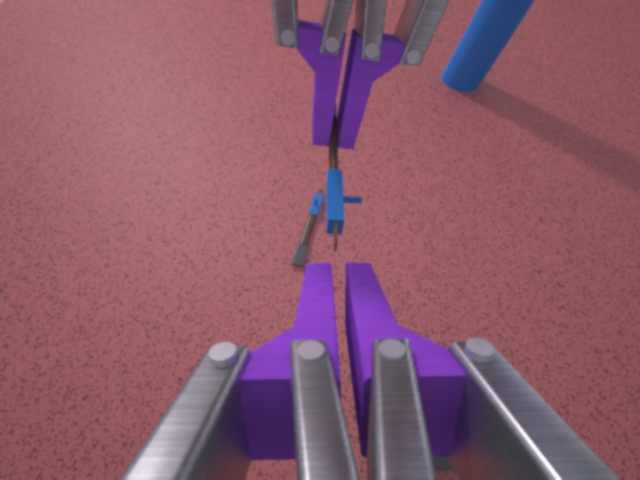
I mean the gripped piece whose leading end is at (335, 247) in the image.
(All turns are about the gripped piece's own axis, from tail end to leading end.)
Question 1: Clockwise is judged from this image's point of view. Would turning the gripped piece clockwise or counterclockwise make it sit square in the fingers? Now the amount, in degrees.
clockwise, 5 degrees
